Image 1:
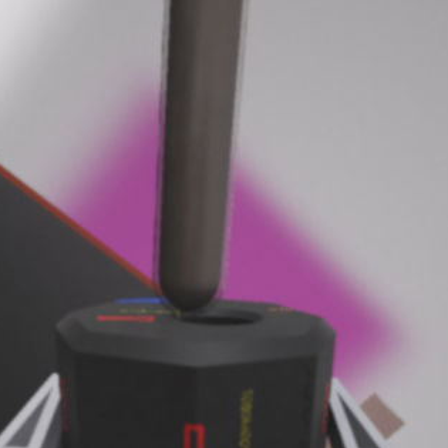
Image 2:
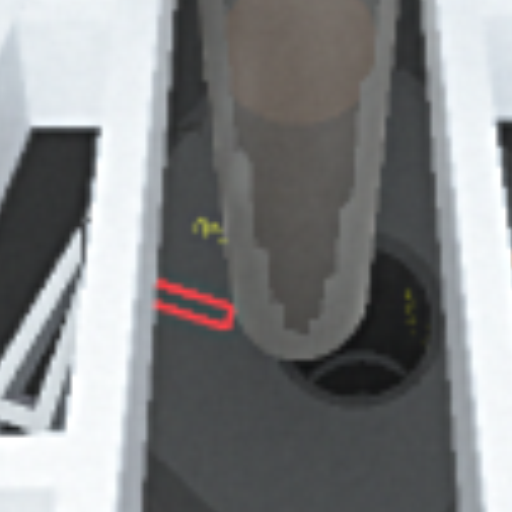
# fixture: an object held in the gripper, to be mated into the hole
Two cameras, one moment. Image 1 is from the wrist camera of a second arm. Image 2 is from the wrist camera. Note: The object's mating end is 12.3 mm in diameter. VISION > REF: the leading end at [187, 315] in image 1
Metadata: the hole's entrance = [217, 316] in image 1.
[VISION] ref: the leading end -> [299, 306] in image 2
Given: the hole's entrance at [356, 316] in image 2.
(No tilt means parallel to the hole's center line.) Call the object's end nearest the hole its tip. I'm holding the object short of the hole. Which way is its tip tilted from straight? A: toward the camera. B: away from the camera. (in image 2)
B
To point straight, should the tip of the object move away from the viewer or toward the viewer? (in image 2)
toward
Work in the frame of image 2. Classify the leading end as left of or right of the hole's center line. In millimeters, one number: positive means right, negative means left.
-5
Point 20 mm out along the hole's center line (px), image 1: [220, 193]
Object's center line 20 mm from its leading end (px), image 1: [194, 191]
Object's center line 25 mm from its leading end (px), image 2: [299, 220]
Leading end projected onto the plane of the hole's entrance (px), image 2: [299, 307]
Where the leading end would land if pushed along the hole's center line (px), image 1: [187, 316]
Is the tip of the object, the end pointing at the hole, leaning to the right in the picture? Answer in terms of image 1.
No
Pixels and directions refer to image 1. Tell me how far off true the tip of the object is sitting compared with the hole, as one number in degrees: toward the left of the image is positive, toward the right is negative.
3°
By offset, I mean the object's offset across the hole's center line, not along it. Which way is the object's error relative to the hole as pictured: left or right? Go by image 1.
Left
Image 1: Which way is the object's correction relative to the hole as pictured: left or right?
Right
